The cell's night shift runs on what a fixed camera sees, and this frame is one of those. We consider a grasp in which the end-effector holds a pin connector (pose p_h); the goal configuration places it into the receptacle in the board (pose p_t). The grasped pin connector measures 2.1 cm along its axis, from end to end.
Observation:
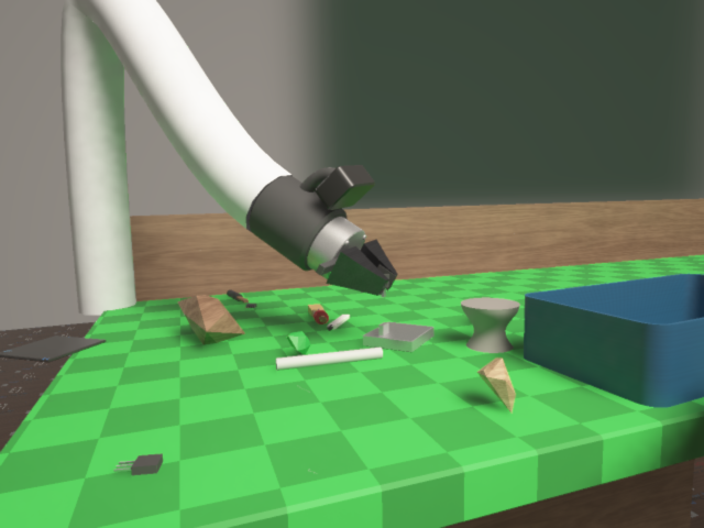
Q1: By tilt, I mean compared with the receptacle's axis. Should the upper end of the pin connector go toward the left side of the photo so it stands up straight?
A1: Yes

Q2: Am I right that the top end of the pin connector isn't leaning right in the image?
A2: No

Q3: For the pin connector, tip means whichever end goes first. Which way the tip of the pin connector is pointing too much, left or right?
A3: It points too much to the left.
